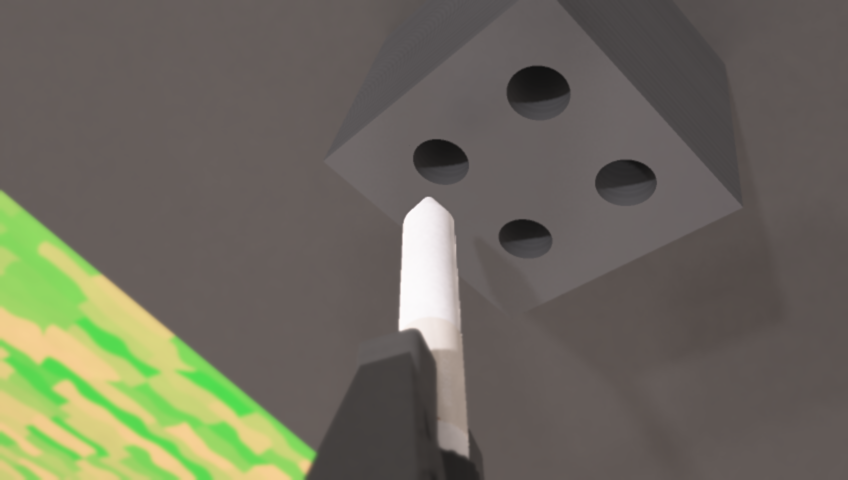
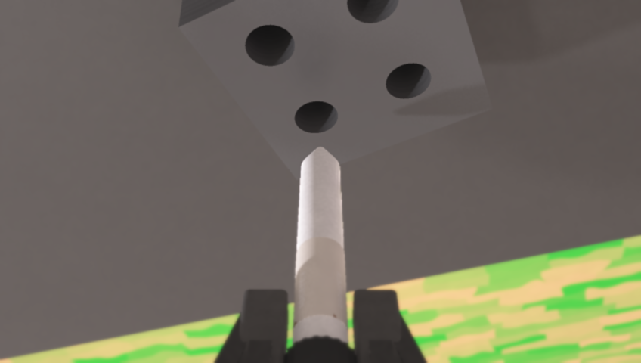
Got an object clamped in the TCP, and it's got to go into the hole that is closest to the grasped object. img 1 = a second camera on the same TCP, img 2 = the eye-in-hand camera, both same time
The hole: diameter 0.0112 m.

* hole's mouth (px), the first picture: x=440, y=162
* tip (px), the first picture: x=428, y=202
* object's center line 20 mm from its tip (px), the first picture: x=429, y=266
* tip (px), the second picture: x=320, y=150
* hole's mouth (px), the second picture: x=316, y=117
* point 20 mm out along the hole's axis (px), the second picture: x=322, y=176
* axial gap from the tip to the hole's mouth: 12 mm
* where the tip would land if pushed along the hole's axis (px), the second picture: x=316, y=117
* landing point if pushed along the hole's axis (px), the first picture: x=441, y=162
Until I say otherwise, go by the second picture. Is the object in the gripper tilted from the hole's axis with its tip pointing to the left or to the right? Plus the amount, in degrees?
3° right
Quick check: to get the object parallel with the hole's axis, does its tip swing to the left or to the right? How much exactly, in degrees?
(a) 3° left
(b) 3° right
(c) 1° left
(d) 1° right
a
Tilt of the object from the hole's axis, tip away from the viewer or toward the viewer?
away
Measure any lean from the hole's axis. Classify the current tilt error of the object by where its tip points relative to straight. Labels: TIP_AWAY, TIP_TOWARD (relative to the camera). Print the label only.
TIP_AWAY
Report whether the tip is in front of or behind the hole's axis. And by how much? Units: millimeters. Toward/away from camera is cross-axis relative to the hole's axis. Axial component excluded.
0 mm
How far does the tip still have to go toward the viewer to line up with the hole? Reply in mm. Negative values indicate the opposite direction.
0
